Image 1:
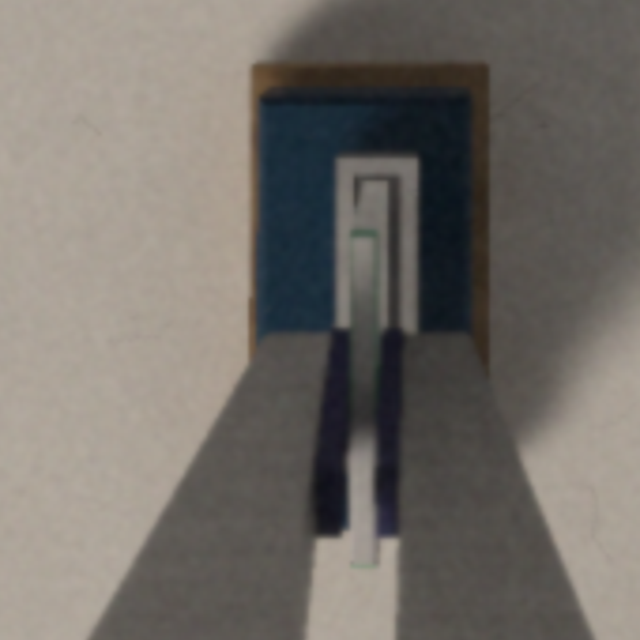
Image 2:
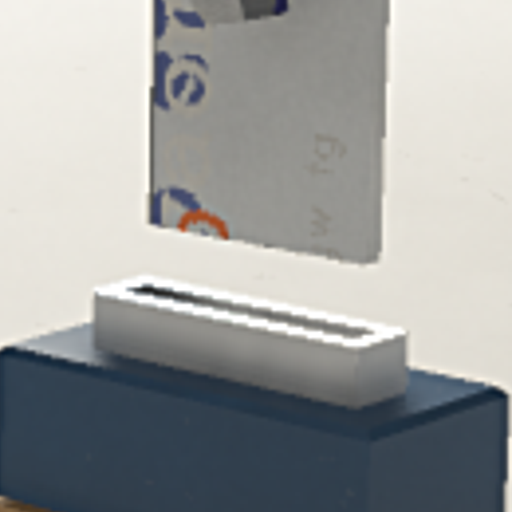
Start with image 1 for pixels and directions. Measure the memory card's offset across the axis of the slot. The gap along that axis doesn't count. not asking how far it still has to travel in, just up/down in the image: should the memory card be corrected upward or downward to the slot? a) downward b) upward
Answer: a
